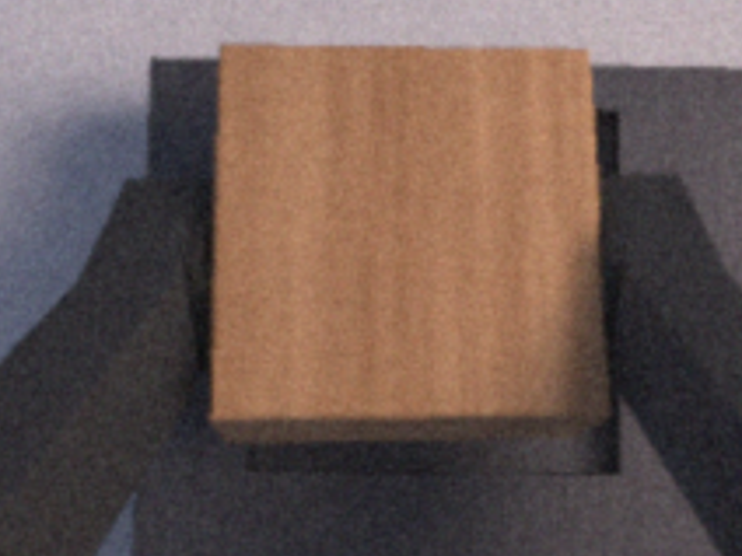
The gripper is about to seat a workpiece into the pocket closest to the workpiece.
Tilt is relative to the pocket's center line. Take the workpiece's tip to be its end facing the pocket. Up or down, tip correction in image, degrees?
Up 9°

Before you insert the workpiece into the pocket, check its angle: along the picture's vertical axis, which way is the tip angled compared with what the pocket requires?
Down

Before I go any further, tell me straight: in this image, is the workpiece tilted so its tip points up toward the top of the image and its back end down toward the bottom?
No

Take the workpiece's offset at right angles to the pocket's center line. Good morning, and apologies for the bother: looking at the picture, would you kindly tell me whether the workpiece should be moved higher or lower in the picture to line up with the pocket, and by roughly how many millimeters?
Lower, by 1.6 mm

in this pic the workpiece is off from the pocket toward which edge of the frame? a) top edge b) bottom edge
a

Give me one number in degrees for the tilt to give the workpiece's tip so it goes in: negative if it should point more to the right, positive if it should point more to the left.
-3°

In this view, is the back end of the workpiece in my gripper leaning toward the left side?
No

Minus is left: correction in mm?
5.4 mm

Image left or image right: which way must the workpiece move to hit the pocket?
Image right

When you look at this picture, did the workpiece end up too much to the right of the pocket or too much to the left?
left
